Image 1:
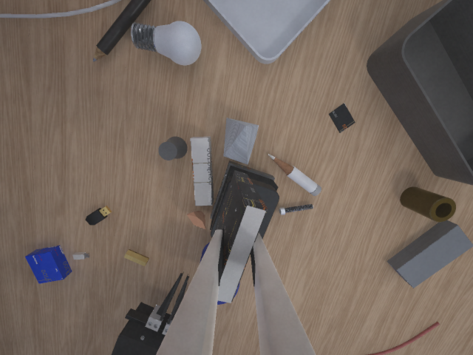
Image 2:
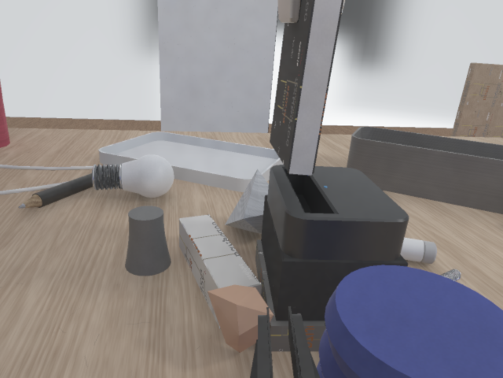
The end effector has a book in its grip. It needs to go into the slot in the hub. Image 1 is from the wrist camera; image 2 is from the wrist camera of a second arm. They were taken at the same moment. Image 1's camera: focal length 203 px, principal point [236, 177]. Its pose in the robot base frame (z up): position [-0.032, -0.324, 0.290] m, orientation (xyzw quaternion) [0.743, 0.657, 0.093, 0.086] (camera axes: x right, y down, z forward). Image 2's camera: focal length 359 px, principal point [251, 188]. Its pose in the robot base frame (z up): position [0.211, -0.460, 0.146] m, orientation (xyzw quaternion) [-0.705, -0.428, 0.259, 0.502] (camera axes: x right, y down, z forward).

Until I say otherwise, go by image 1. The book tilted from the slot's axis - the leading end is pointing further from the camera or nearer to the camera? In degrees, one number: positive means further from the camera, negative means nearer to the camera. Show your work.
Leading end at [230, 201]
50 mm back along its center line: [233, 222]
If it were straight, that would be at [230, 223]
The difference has a component of 0.7 px nearer to the camera
At about 1.1 px/mm, that's 0.7 / 1.1 = 0.6 mm
Its rear end leans asin(0.6 / 50) = 1° that way, so its leading end points further from the camera
Final answer: 1
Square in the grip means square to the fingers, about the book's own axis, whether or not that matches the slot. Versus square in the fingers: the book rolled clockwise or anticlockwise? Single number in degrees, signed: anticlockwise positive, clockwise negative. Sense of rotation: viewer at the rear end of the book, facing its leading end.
-18
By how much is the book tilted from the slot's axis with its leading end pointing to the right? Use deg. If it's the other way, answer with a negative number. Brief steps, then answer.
Leading end at [230, 201]
50 mm back along its center line: [233, 222]
If it were straight, that would be at [230, 223]
The difference has a component of 3.3 px to the right
At about 1.21 px/mm, that's 3.3 / 1.21 = 2.7 mm
Its rear end leans asin(2.7 / 50) = 3° that way, so its leading end points to the left
Final answer: -3
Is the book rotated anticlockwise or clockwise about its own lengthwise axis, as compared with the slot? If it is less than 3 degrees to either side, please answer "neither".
neither
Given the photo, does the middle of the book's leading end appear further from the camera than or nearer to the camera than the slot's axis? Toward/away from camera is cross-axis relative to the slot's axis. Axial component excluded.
nearer
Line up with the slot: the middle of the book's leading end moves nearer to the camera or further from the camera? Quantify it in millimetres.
19.0 mm further
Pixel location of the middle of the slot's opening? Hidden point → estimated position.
[232, 213]
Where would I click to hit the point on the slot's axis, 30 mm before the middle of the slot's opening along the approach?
[233, 225]
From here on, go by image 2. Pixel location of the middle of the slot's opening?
[305, 186]
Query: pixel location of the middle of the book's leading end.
[288, 157]
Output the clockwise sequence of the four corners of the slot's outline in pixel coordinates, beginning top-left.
[283, 167], [305, 168], [336, 212], [305, 212]
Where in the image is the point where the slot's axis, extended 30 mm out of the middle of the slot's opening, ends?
[312, 133]
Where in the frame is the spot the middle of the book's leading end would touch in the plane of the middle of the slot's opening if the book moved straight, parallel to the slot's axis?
[286, 175]
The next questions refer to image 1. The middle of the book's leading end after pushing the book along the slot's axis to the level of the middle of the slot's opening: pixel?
[230, 197]
